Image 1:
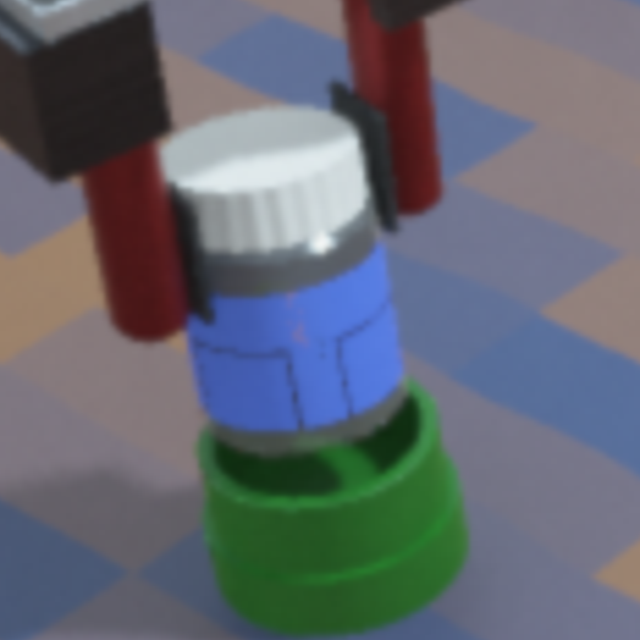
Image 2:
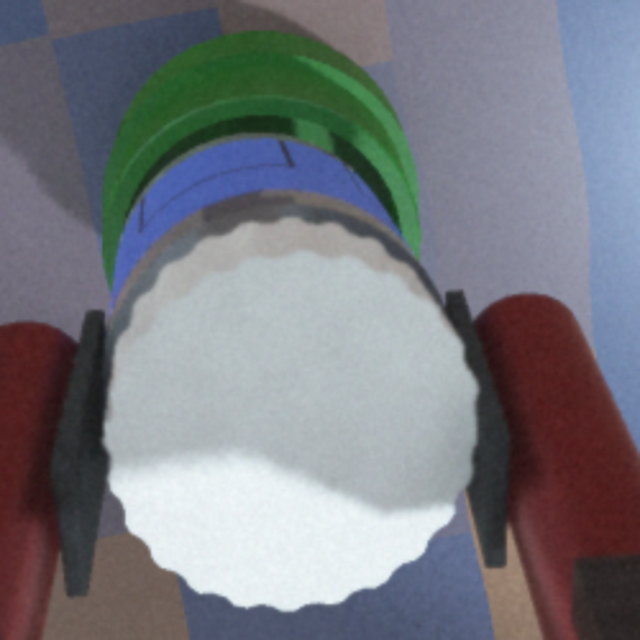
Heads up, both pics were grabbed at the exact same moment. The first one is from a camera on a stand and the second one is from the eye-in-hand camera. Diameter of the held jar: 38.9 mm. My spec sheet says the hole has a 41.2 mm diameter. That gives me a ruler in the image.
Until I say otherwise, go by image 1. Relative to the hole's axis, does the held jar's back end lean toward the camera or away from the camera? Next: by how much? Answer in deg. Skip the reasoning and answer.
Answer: 8° away
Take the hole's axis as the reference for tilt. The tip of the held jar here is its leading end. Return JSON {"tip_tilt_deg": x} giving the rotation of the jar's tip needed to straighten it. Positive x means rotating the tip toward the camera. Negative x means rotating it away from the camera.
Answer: {"tip_tilt_deg": -8}
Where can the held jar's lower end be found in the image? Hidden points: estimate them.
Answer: (306, 409)
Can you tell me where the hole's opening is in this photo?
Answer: (317, 431)
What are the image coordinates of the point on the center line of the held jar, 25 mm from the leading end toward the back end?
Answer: (284, 293)
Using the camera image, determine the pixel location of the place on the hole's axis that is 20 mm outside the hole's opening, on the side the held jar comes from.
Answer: (299, 347)
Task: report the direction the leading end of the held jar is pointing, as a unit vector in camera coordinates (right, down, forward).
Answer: [0.07, 0.84, 0.53]
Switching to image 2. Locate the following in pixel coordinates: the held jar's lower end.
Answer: (255, 264)
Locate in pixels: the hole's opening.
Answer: (262, 248)
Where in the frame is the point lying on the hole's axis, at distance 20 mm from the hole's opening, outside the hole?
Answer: (264, 310)
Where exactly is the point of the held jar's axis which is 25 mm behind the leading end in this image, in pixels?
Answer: (270, 326)
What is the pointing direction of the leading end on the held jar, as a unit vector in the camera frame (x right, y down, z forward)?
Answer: [-0.14, -0.13, 0.98]
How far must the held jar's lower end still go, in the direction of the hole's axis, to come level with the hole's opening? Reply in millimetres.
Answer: 6 mm
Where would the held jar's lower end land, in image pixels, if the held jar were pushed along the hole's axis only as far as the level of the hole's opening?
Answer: (255, 247)
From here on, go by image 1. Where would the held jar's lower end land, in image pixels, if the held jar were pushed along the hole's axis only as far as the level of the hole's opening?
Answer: (311, 433)
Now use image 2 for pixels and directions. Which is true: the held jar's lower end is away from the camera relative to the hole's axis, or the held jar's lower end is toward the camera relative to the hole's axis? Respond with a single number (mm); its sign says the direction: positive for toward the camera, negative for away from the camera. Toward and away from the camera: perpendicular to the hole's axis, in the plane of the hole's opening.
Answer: 0
